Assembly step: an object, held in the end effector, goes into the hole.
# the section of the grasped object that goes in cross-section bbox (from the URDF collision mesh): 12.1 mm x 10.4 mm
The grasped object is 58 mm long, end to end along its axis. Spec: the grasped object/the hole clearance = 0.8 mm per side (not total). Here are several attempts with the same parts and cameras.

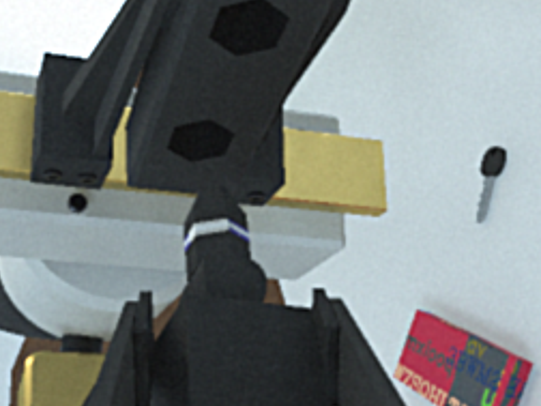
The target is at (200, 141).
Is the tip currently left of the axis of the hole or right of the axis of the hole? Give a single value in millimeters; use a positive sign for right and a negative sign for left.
+1

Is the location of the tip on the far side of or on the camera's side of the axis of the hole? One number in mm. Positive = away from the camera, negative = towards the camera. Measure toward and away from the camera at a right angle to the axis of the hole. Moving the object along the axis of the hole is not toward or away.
0

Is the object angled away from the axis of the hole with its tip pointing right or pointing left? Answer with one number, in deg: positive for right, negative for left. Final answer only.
0.0
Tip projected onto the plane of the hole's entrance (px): (208, 142)

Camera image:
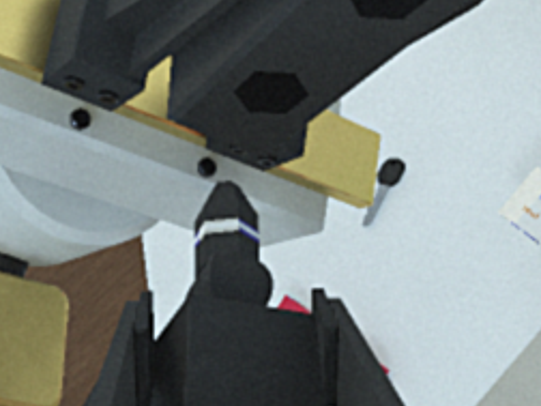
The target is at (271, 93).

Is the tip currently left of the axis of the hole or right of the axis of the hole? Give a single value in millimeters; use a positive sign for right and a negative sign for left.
-8

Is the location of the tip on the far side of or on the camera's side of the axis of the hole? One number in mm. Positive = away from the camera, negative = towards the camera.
+13

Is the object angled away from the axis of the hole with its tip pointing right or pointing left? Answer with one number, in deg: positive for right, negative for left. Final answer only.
-2.0
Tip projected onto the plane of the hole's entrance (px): (227, 135)
